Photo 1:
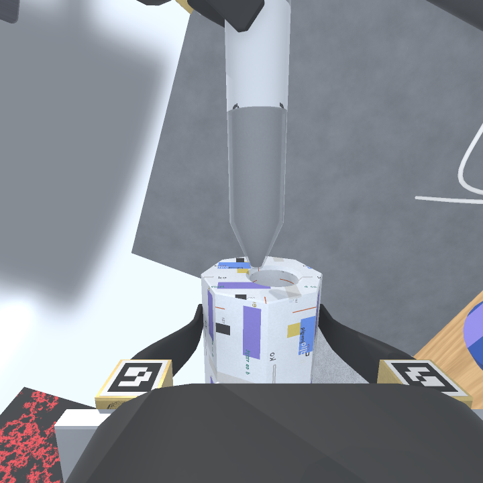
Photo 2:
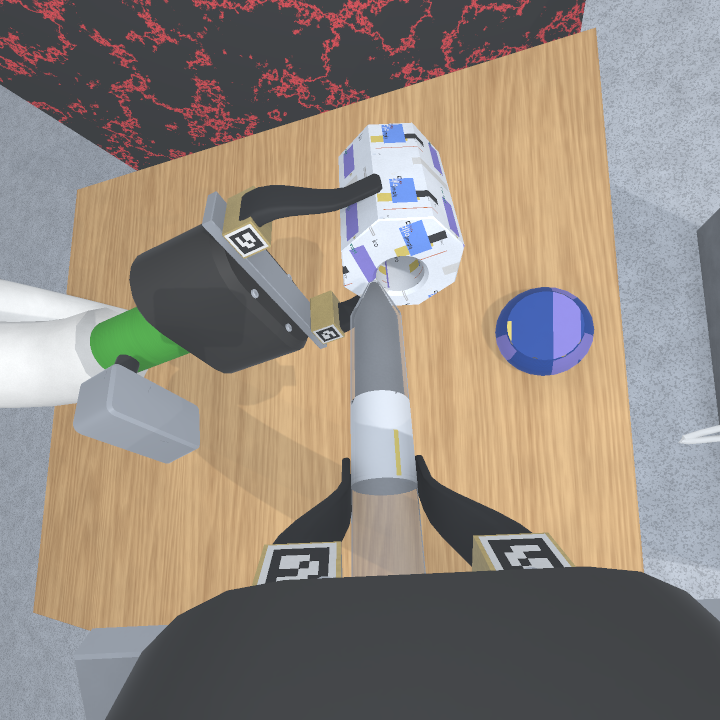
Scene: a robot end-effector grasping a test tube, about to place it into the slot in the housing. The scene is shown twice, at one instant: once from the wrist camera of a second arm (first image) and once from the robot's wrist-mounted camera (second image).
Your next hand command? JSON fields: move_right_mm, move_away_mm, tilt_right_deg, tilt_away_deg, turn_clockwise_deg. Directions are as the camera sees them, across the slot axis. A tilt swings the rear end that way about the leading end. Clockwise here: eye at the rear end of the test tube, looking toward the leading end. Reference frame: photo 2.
{"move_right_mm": 13.8, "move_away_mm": 6.7, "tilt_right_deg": 2, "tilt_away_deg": 0, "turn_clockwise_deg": 0}
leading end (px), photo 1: (256, 266)
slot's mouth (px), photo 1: (274, 275)
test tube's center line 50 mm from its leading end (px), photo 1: (256, 155)
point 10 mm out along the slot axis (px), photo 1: (274, 256)
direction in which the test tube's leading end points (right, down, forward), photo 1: [0.02, 0.96, 0.27]
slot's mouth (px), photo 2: (400, 277)
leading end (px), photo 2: (374, 284)
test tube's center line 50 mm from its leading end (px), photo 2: (378, 369)
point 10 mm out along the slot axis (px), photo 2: (402, 291)
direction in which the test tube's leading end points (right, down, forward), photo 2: [-0.01, -0.84, 0.54]
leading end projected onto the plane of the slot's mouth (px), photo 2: (373, 271)
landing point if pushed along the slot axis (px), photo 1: (256, 284)

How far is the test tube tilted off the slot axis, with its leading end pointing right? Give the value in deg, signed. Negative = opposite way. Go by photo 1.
1

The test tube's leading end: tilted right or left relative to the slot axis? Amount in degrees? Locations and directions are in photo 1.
right, 1 degree
